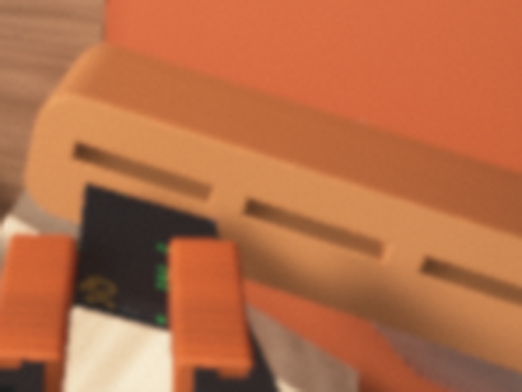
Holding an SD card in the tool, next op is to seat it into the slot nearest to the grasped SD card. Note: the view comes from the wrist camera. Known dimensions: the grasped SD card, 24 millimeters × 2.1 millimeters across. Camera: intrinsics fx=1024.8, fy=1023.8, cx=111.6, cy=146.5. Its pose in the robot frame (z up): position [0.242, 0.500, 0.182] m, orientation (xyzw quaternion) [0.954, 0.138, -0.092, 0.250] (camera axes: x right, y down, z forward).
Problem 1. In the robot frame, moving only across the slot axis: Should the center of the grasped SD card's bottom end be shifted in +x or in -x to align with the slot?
-x
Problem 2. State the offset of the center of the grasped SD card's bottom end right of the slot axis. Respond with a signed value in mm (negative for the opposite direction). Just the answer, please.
3.5
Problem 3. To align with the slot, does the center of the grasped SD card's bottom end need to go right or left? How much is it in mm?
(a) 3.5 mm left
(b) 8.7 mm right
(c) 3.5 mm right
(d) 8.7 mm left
a
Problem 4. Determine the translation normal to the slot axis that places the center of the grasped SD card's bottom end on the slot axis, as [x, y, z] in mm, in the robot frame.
[-3.3, 2.1, 0.0]
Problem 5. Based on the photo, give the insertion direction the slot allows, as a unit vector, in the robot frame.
[0.00, 0.00, -1.00]
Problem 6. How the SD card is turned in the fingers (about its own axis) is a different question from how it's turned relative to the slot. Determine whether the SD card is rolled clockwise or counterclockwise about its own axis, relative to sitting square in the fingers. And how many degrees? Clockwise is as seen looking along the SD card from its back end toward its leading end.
Clockwise, 17°
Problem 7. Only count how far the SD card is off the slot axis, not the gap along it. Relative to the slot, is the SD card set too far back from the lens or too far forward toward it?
Too far back from the lens, 1.7 mm.
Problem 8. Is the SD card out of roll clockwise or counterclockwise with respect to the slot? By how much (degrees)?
Clockwise, 5°
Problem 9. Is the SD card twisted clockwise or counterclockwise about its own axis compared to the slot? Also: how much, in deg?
Clockwise, 5°
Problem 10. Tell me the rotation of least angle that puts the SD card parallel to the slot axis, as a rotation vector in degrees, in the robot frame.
[1, -13, 0]
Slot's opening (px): [142, 173]
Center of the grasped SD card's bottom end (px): [150, 205]
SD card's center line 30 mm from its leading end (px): [150, 314]
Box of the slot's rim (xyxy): [72, 142, 214, 205]
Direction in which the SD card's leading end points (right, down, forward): [0.03, -0.50, 0.87]
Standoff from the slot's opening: 5.7 mm
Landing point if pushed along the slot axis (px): [157, 189]
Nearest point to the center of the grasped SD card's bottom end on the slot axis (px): [135, 189]
